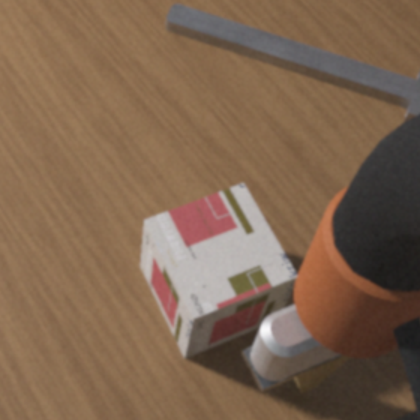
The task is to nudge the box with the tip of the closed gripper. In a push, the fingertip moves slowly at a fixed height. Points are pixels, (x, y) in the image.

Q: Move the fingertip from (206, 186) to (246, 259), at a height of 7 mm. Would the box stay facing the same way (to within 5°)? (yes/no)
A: no
